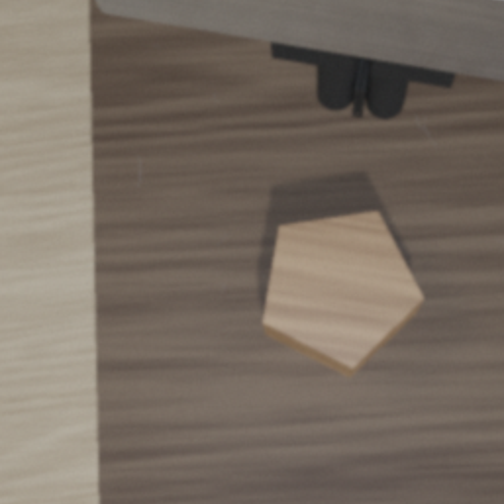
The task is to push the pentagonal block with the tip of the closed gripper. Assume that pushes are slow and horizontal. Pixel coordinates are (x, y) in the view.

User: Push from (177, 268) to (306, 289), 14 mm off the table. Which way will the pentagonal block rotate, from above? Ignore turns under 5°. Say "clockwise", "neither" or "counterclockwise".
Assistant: neither
